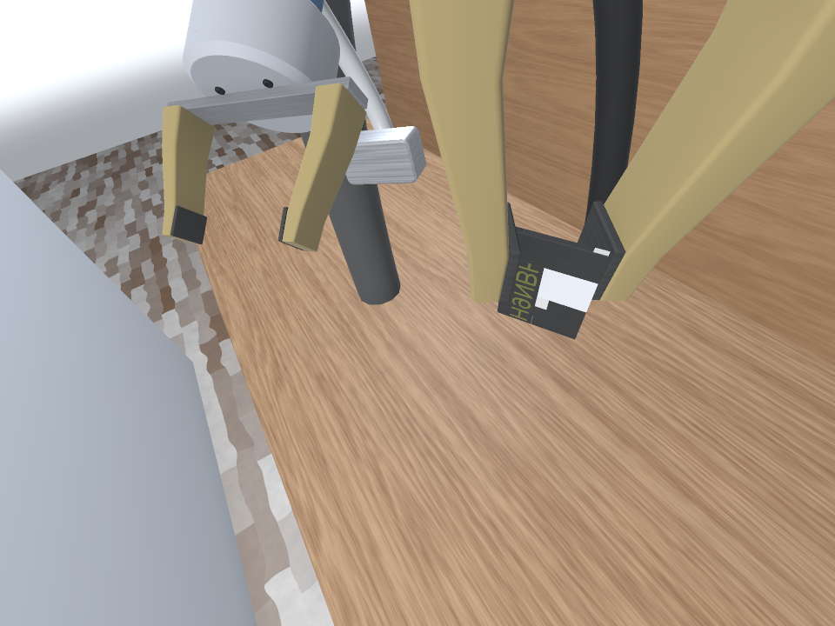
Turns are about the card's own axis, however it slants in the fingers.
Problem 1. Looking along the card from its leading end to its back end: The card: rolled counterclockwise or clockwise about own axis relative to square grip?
Counterclockwise
